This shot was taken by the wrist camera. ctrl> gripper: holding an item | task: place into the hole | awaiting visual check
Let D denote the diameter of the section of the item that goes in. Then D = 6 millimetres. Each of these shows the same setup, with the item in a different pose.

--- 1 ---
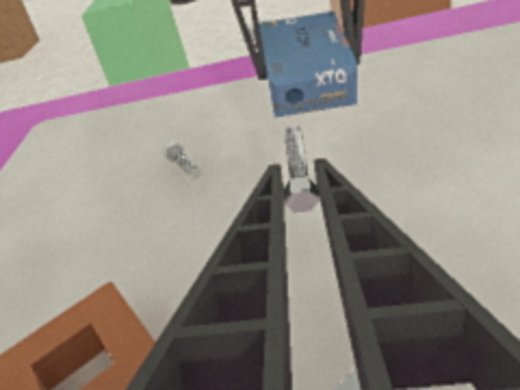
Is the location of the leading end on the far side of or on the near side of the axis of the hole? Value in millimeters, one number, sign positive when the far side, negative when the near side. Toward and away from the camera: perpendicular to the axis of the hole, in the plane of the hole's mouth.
4.7

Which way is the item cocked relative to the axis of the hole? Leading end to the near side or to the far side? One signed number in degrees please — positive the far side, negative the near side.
2
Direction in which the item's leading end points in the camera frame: [-0.03, -0.57, 0.82]
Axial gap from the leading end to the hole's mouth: 12.5 mm

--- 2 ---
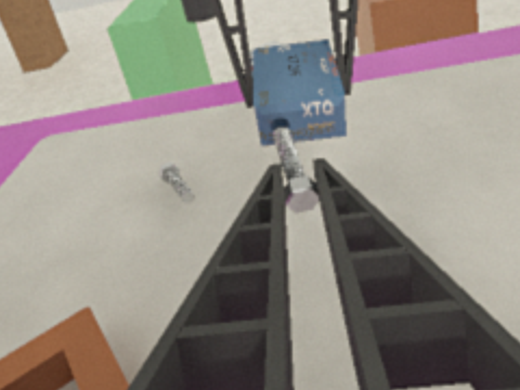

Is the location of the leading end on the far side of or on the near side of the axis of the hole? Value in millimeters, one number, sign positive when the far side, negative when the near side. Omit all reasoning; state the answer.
-0.2

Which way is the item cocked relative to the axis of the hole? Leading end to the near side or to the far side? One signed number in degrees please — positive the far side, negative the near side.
1
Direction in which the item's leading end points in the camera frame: [-0.17, -0.54, 0.82]
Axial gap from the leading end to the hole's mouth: 4.5 mm

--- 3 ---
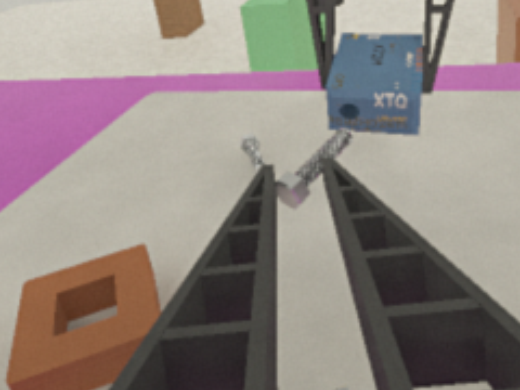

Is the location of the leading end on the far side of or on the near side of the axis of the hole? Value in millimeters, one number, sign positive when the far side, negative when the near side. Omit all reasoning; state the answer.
1.8

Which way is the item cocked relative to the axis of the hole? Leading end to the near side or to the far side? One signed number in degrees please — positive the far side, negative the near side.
-8
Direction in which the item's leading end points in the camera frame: [0.66, -0.52, 0.54]
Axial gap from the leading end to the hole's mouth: 9.9 mm

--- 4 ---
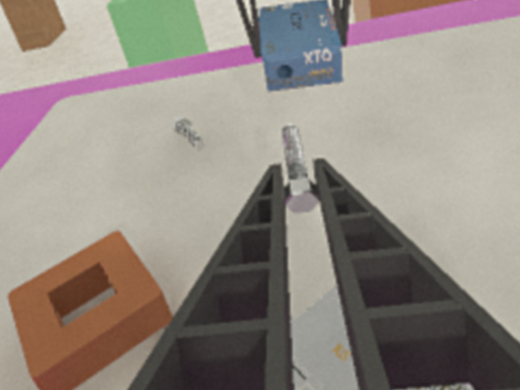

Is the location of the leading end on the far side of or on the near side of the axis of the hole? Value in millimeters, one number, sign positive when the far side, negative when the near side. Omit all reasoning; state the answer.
-1.2

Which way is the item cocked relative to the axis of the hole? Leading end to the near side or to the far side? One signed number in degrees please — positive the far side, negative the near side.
0
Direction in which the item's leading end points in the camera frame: [-0.07, -0.60, 0.80]
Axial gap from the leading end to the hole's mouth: 34.8 mm

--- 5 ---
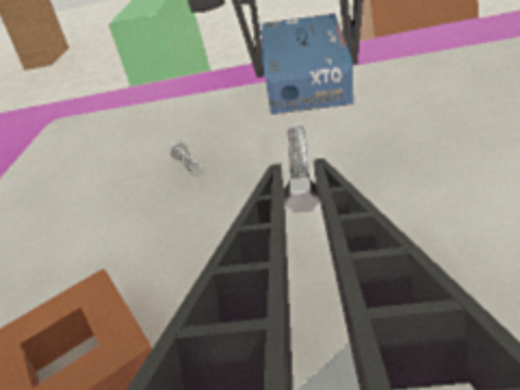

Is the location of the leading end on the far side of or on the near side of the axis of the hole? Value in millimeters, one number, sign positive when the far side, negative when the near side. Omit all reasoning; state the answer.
4.5

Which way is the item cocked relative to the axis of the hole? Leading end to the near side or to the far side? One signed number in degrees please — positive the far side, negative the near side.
-1
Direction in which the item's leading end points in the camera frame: [0.01, -0.60, 0.80]
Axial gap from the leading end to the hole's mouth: 15.0 mm

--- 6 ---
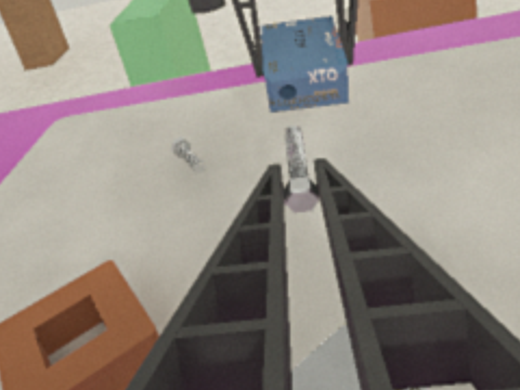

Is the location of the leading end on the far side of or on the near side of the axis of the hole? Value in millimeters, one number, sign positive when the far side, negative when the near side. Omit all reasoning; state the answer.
0.0

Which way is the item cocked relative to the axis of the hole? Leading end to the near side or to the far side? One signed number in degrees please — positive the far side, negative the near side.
0
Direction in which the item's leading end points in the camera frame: [-0.03, -0.57, 0.82]
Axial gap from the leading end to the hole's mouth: 22.5 mm

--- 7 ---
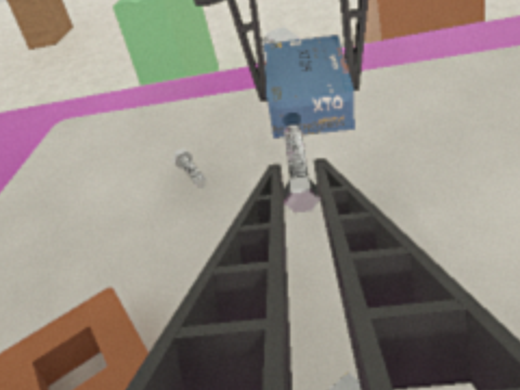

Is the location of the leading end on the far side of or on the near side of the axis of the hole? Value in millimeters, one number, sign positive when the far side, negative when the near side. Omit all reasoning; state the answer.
-5.5

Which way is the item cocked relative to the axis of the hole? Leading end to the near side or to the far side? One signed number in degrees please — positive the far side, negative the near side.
2
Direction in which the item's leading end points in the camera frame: [-0.03, -0.57, 0.82]
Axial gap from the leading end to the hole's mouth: 12.2 mm

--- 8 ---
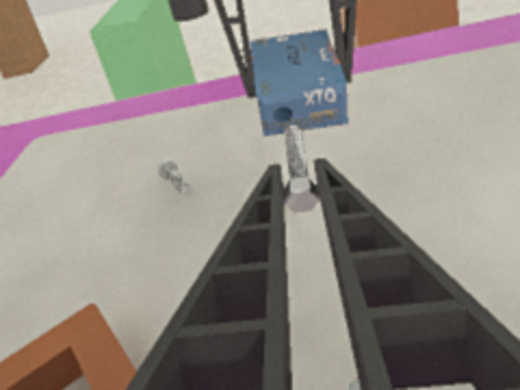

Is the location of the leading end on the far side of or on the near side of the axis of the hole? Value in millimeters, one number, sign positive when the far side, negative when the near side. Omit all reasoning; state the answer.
2.4
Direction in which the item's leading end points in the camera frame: [-0.03, -0.57, 0.82]
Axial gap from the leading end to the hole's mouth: 6.8 mm
